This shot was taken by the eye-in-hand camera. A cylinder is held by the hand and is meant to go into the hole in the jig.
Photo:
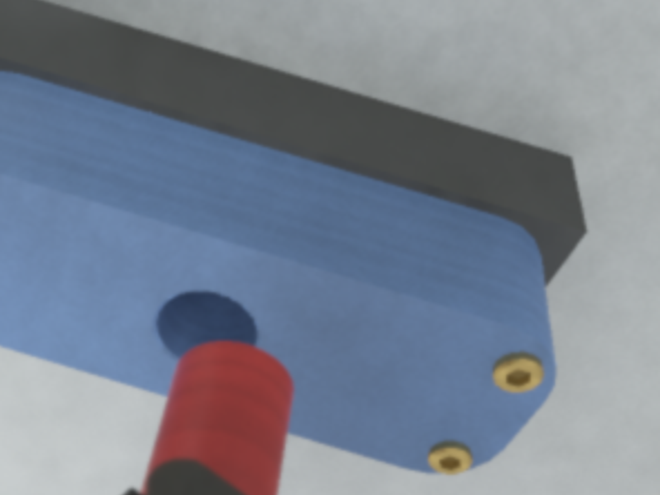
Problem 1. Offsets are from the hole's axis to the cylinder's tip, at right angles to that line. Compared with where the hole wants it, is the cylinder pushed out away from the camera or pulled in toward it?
Pulled in
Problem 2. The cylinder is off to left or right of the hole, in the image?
Right
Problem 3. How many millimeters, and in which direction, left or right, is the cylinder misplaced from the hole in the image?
4 mm, right
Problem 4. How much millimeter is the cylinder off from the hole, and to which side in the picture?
4 mm to the right
